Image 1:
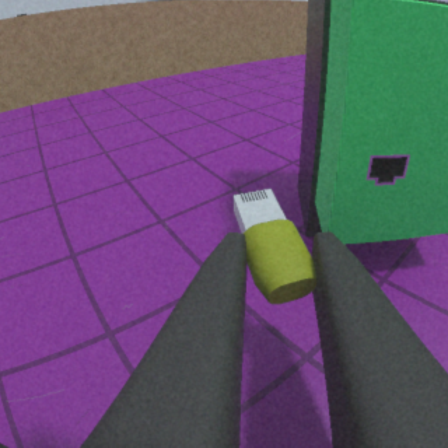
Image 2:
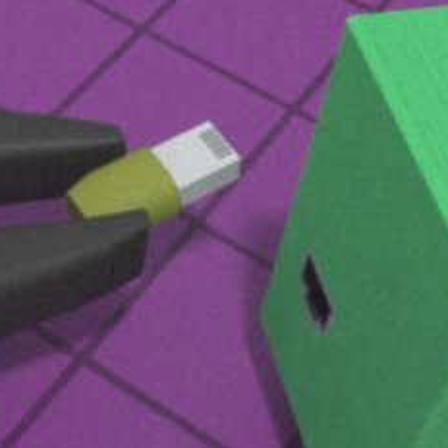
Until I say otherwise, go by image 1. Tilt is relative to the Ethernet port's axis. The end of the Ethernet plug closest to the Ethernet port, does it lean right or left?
It leans left.

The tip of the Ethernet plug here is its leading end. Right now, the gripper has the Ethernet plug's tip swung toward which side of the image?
Left

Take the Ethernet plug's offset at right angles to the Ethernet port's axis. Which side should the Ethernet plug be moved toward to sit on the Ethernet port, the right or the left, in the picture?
right

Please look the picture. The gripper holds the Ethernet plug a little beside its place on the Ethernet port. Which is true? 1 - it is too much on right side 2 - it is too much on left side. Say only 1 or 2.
2

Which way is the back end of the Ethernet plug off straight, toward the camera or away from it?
Away from the camera, by 13°.

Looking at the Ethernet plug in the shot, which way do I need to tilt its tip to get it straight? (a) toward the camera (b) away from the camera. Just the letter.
b
